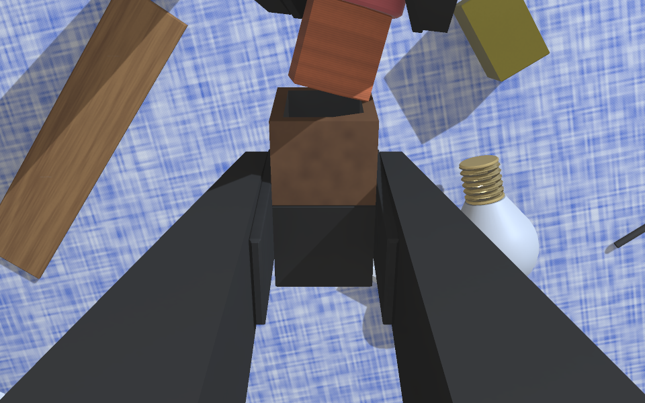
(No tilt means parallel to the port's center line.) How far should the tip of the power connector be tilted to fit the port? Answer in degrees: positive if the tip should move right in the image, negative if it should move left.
+15°

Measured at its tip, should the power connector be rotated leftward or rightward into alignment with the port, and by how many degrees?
Rightward, 15°

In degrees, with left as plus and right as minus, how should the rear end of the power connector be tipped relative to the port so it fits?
+15°

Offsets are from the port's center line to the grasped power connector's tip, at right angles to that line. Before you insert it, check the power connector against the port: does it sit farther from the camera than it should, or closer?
Closer

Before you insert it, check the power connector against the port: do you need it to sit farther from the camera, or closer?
Farther

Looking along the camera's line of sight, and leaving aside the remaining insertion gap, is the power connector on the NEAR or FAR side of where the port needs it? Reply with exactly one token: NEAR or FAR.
NEAR

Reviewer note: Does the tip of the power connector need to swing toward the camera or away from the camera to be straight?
The tip needs to swing 12° away from the camera.
